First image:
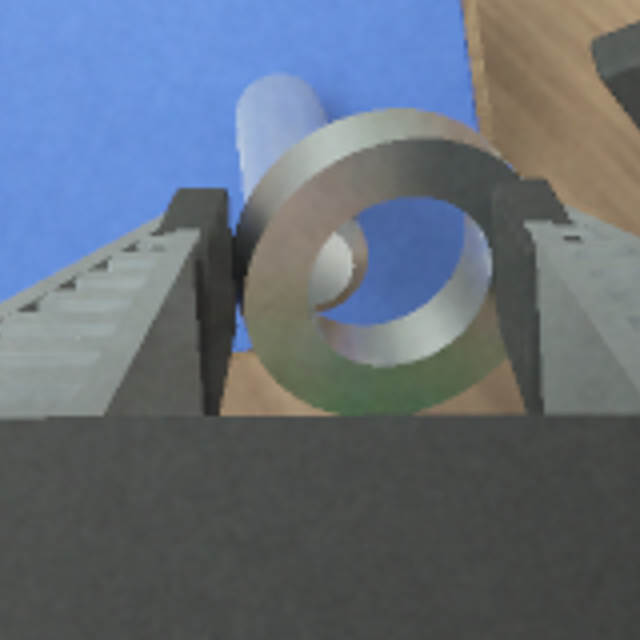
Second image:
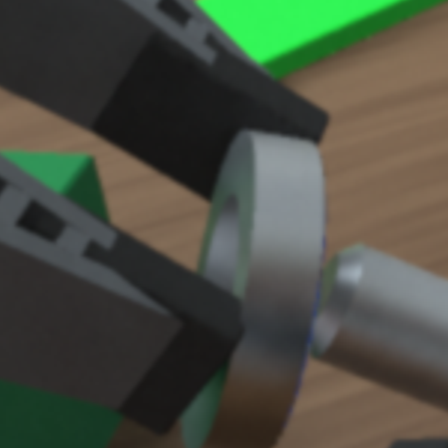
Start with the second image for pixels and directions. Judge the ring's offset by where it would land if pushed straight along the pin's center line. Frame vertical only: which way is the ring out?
Toward the bottom
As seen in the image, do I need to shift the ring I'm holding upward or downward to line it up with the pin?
upward
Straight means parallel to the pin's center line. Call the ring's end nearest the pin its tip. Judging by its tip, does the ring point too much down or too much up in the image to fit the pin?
up
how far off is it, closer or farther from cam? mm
closer, 8.0 mm
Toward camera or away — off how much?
8.0 mm toward the camera.
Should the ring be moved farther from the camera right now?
Yes
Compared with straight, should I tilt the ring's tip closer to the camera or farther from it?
Closer to the camera.
